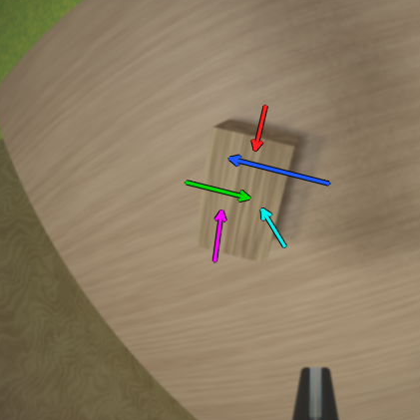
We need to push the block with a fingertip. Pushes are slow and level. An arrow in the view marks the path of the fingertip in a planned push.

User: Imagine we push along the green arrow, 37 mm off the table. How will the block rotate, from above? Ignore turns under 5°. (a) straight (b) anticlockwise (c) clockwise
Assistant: a
